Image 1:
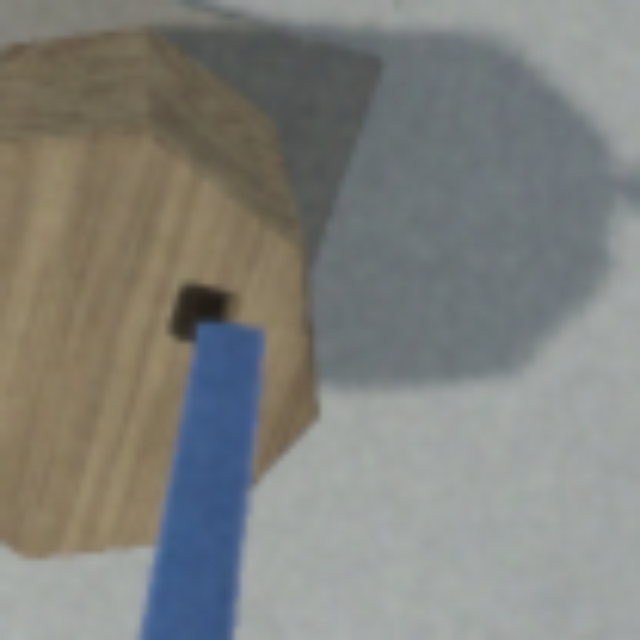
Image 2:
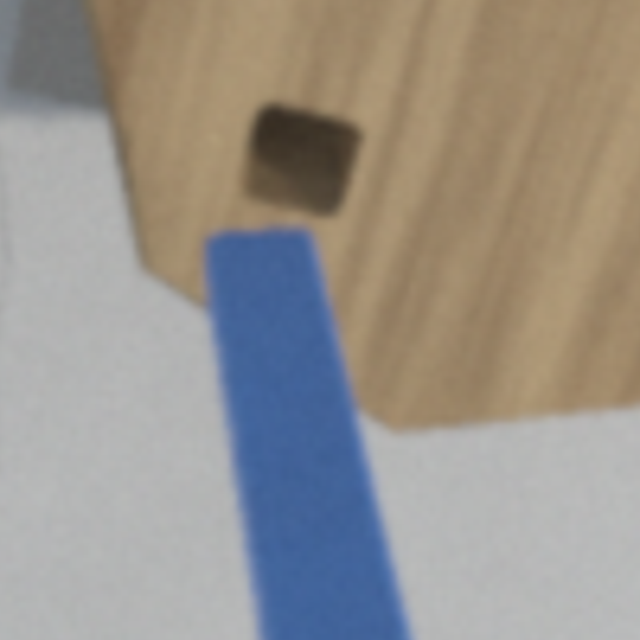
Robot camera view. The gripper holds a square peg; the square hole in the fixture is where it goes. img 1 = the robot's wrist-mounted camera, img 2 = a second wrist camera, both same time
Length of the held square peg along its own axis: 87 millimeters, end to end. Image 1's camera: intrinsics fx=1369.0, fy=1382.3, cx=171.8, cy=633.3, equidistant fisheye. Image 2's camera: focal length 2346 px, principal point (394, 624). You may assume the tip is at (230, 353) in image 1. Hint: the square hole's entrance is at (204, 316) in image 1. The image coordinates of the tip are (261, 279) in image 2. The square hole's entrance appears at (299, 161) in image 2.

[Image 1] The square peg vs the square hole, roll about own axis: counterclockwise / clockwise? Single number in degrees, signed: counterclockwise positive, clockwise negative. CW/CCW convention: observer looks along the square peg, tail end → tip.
16
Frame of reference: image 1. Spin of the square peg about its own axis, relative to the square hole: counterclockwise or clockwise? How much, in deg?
16° counterclockwise
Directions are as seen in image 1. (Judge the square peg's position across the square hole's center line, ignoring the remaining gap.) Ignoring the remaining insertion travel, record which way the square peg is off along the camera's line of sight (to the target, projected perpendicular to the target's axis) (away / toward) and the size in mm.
Toward, 2 mm
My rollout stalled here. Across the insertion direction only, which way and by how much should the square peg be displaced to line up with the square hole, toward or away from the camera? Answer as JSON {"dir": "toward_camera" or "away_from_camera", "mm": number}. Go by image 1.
{"dir": "away_from_camera", "mm": 2}
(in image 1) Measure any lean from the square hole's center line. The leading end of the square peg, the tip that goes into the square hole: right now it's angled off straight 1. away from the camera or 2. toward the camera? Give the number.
2
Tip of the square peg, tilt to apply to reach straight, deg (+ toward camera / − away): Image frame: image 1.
-2°
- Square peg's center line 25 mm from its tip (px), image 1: (214, 460)
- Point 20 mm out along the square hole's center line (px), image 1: (210, 382)
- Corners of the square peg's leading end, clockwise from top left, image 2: (203, 233), (314, 225), (318, 324), (209, 332)
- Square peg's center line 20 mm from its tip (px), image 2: (286, 407)
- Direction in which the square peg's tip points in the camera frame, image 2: [-0.14, -0.57, 0.81]
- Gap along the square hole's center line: 0.016 m
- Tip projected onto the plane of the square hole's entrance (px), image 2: (267, 184)
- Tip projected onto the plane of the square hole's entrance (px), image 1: (224, 302)
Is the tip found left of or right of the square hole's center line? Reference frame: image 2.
Left
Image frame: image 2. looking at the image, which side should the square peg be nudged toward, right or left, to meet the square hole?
right
